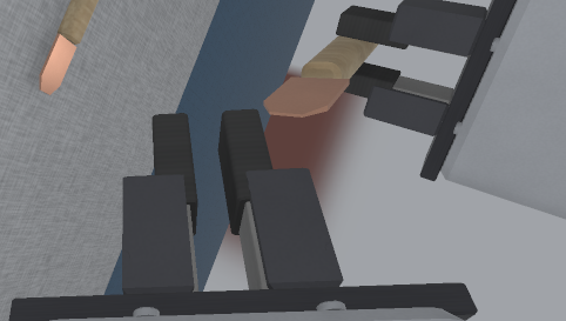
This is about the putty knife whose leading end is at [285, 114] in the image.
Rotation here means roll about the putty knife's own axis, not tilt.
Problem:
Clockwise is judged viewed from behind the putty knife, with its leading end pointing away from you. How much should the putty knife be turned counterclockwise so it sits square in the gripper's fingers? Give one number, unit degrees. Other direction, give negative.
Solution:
14
